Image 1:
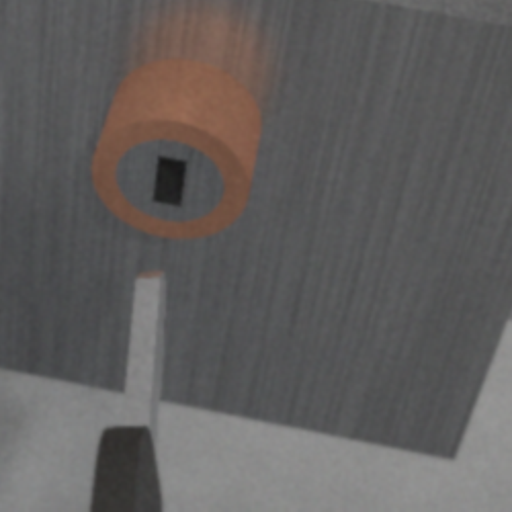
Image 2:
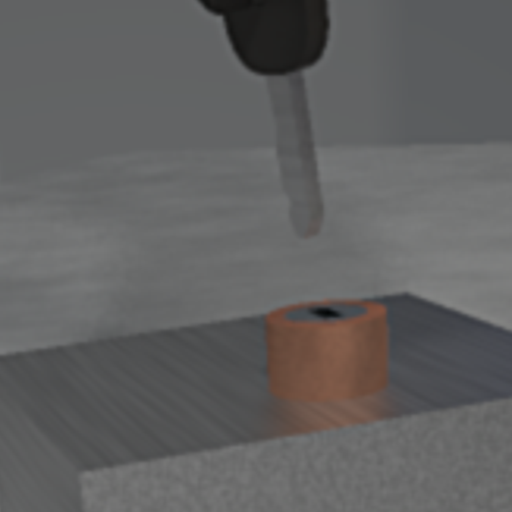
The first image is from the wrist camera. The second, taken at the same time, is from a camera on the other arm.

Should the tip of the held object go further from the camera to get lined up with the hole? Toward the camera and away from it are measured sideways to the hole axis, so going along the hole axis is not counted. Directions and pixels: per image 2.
No
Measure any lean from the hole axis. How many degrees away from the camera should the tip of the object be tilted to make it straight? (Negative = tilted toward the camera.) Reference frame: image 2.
-4°
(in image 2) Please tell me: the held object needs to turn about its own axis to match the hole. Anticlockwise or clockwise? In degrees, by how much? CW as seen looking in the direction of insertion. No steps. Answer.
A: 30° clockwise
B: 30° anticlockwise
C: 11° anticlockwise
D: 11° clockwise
D
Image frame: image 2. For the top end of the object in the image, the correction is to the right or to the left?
right
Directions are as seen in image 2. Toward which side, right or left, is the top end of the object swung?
left
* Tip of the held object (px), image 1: (153, 277)
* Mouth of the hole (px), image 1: (169, 181)
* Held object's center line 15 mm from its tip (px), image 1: (143, 392)
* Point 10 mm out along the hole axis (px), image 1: (152, 245)
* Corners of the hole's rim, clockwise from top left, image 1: (158, 155), (187, 160), (180, 206), (152, 201)
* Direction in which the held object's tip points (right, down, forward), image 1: [0.02, -0.58, 0.82]
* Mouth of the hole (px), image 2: (325, 313)
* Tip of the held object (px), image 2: (308, 236)
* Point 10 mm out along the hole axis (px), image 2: (322, 244)
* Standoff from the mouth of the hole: 10.7 mm
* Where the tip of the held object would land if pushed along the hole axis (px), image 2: (311, 309)
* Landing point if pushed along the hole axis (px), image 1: (171, 208)
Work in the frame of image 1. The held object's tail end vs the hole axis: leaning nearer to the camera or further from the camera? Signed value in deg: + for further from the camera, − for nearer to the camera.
-2
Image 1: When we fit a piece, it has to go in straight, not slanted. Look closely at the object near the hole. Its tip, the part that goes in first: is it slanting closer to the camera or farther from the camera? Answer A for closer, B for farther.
B
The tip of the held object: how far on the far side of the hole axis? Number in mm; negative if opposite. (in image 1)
+4.0
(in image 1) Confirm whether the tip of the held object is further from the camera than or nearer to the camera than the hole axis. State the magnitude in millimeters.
Further, 4.0 mm
